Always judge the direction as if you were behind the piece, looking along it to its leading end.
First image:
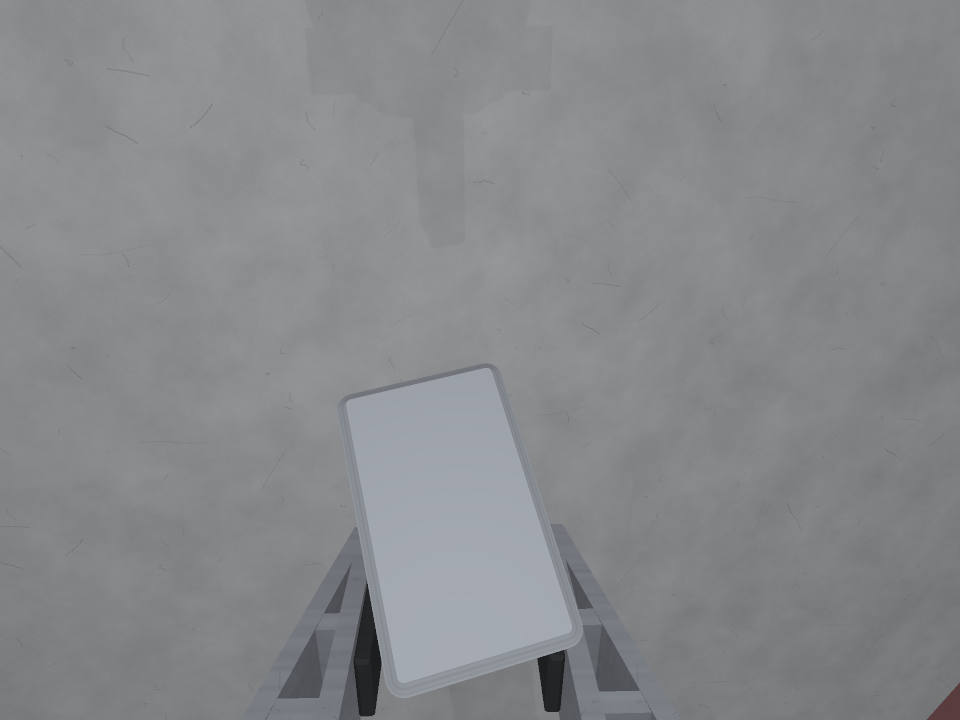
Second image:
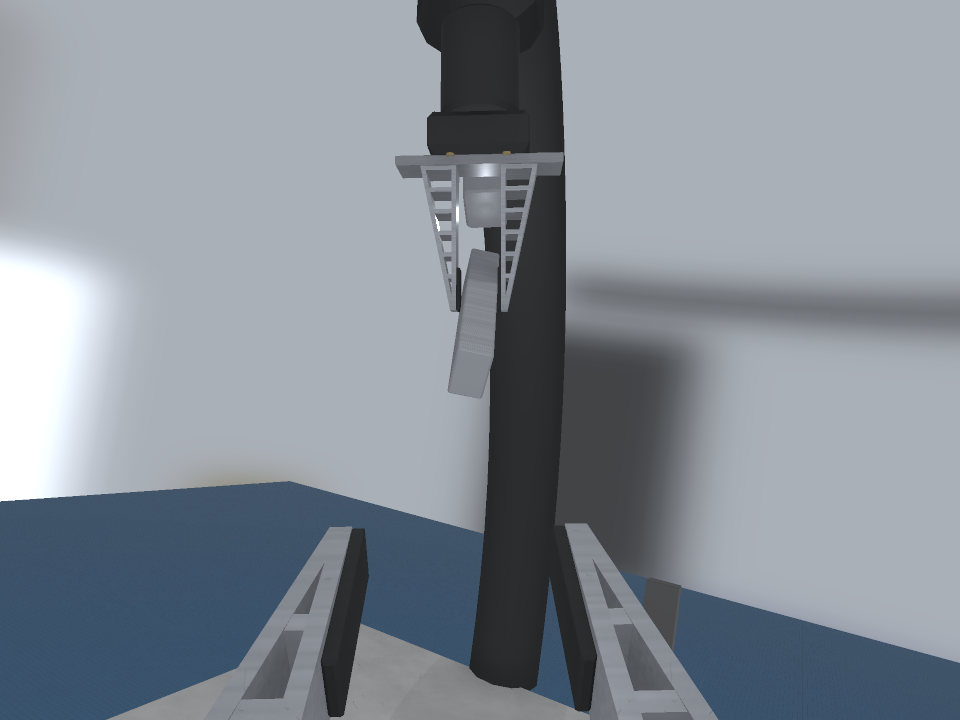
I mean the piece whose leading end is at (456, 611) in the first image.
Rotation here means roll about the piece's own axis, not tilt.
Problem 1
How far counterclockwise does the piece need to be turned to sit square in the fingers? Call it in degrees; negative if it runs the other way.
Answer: -14
